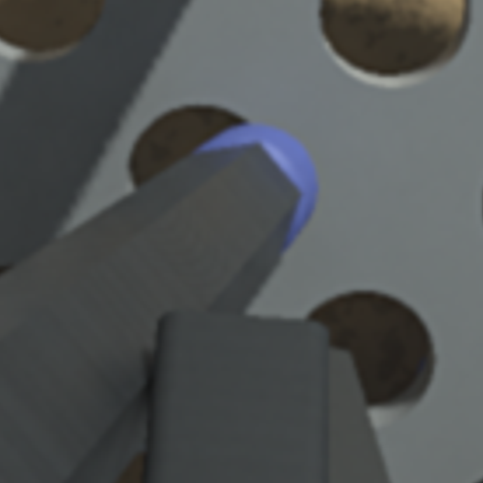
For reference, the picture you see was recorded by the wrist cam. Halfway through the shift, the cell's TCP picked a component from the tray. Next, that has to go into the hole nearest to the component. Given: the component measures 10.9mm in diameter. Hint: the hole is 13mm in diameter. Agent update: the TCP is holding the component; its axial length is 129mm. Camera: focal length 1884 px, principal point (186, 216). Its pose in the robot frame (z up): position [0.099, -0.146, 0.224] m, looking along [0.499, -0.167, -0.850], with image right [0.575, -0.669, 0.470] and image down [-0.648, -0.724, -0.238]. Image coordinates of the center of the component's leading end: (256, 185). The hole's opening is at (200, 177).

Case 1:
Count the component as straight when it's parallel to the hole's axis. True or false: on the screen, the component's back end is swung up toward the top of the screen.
True

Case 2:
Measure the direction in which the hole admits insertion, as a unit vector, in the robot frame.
[0.65, -0.01, -0.76]

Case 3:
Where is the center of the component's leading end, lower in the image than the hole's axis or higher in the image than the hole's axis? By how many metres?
lower, 0.0005 m

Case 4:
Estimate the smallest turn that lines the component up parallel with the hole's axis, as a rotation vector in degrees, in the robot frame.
[7, 2, 6]

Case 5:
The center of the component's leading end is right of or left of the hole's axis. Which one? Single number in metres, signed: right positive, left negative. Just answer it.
0.0049

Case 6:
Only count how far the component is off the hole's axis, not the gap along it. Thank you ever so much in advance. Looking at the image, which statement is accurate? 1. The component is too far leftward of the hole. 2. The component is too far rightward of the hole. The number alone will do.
2

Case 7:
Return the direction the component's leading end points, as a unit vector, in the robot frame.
[0.67, -0.17, -0.72]

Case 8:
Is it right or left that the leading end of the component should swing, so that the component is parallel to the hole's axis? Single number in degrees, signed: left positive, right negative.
7.8

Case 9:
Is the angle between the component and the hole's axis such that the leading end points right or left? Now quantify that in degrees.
right, 7.8 degrees
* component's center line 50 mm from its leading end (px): (153, 282)
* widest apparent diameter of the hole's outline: 148 px
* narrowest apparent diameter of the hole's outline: 144 px
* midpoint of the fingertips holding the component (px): (39, 343)
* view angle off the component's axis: 9.9 degrees
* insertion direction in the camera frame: [0.03, -0.23, 0.97]
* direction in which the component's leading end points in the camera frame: [0.16, -0.13, 0.98]
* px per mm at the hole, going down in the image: 11.2

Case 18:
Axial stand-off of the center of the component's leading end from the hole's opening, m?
Unclear from nearly end-on: about 0.0000 to 0.0110 m. A look from the side would settle it.
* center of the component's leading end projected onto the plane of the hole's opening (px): (256, 183)
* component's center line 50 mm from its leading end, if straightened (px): (263, 361)
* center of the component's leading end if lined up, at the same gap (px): (199, 179)
